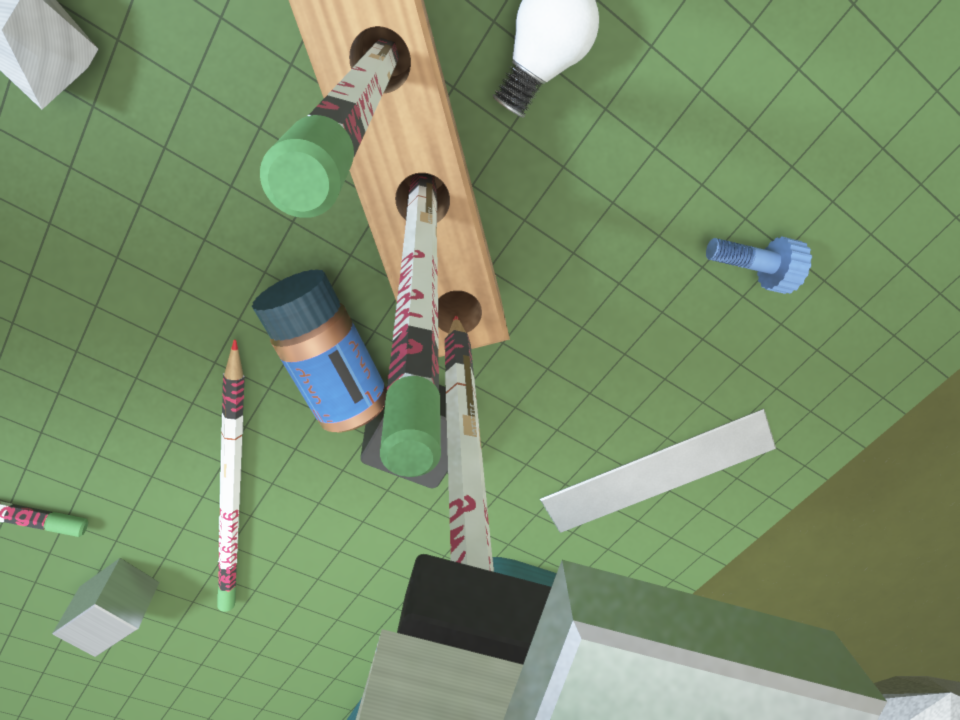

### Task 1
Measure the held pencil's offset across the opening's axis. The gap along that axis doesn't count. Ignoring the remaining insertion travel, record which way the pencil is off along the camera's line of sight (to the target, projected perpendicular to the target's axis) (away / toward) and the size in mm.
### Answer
Away, 1 mm
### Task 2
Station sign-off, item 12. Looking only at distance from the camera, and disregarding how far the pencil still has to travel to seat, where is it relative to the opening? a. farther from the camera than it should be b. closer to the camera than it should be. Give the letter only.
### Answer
a
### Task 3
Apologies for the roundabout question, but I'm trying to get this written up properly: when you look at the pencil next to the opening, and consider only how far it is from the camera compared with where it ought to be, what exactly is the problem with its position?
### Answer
It's too far from the camera
